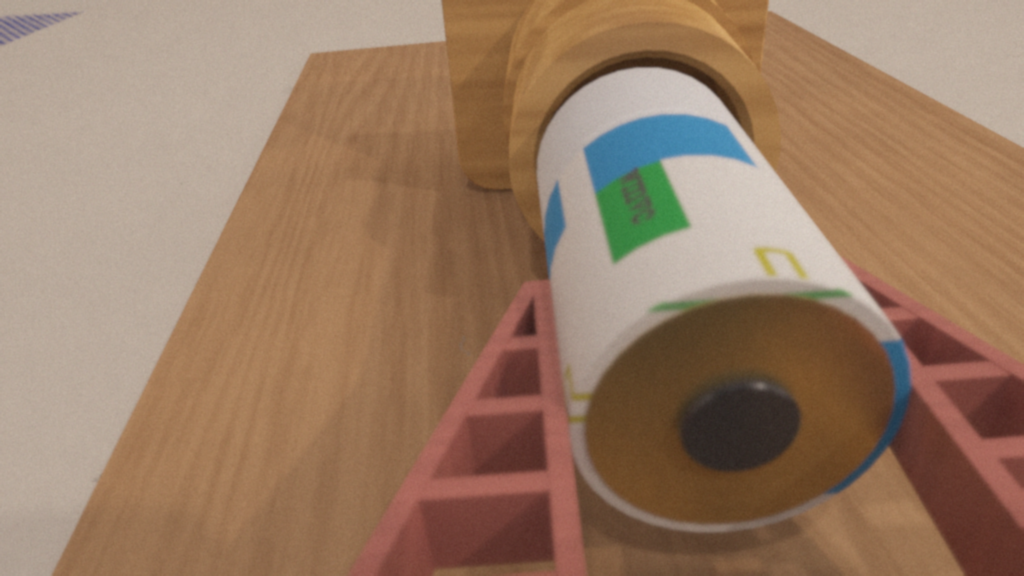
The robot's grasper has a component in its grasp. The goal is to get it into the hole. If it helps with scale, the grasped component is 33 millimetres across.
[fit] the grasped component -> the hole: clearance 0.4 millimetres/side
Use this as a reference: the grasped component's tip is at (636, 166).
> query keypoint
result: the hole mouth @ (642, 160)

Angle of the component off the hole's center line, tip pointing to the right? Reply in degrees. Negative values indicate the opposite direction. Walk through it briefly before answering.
Tip at (636, 166)
50 mm back along its center line: (710, 352)
If it were straight, that would be at (685, 349)
The difference has a component of 22.9 px to the right
At about 9.39 px/mm, that's 22.9 / 9.39 = 2.4 mm
Its rear end leans asin(2.4 / 50) = 3° that way, so its tip points to the left
=> -3
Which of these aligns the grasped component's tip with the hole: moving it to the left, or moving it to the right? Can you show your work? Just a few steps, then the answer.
Tip at (636, 166), hole at (642, 160)
Gap along the axis ≈ 2.3 mm
Pushed straight in, it lands at (635, 160)
Its miss has a component of 7.5 px to the left
Scale that way ≈ 6.08 px/mm
Offset = 7.5 / 6.08 = 1.2 mm
=> Right
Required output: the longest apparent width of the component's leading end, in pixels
204 px
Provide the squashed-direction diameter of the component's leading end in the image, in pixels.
180 px
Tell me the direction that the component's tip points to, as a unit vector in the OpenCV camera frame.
[-0.02, -0.54, 0.84]
